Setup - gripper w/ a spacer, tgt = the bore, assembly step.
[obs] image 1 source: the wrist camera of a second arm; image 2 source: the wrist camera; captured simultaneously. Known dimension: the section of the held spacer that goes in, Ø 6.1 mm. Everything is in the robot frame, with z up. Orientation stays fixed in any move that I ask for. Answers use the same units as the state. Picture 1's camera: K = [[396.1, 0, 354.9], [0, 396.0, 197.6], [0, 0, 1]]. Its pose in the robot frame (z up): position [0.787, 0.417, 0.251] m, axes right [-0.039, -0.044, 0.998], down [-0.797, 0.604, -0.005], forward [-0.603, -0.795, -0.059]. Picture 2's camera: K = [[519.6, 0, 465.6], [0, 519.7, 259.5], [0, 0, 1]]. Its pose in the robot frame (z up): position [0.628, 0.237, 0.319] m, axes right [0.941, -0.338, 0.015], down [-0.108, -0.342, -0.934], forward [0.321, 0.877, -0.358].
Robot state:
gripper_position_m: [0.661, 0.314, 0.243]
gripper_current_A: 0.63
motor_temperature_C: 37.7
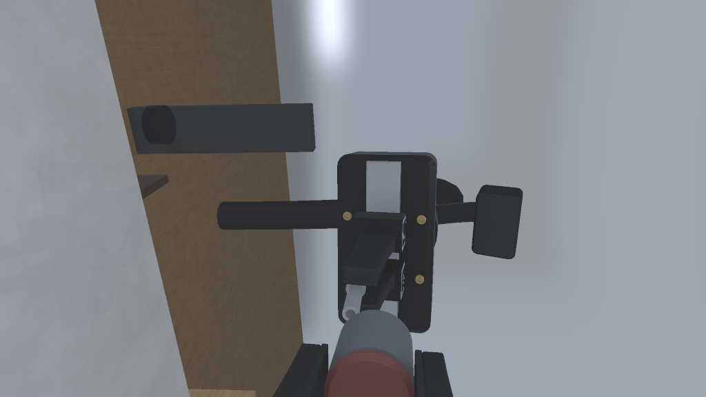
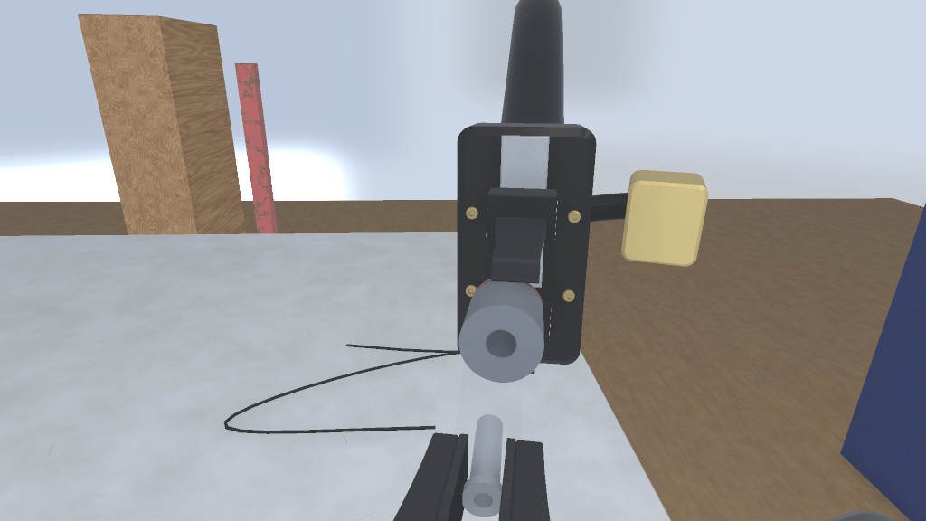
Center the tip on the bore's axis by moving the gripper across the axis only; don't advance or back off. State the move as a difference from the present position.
[0.001, 0.000, 0.010]

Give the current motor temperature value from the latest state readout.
37.7 C
